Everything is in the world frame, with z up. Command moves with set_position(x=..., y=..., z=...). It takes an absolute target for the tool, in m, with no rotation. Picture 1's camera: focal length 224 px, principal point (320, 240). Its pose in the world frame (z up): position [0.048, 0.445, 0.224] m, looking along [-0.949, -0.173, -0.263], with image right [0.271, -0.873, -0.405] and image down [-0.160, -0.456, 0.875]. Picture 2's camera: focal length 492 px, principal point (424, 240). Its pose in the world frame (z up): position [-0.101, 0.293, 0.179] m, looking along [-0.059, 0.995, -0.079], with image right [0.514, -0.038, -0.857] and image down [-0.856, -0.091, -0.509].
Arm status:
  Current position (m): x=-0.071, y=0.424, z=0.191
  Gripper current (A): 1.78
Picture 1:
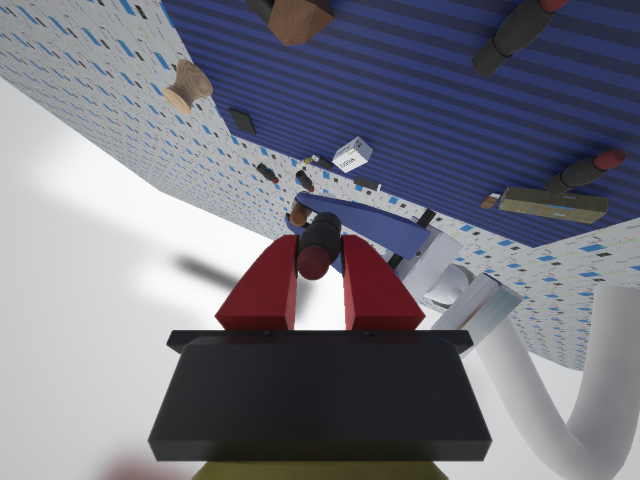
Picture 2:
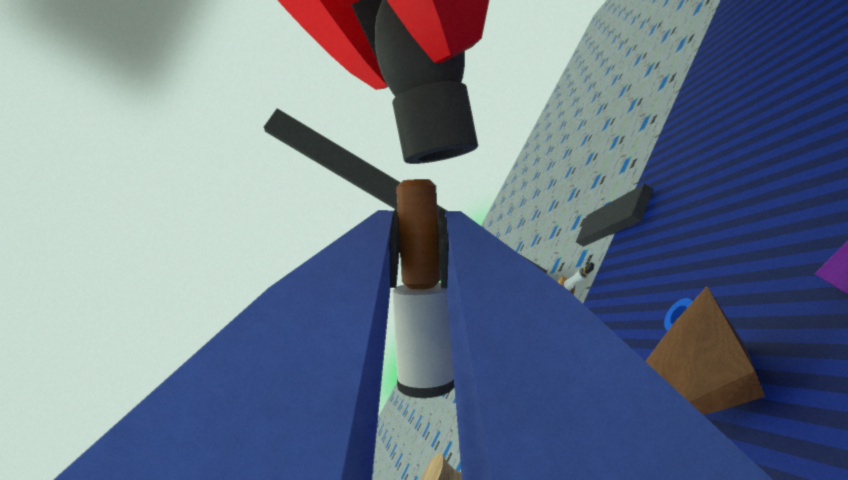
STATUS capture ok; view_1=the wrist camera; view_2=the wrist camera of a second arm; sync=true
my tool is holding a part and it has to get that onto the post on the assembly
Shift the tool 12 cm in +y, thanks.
set_position(x=-0.071, y=0.544, z=0.191)
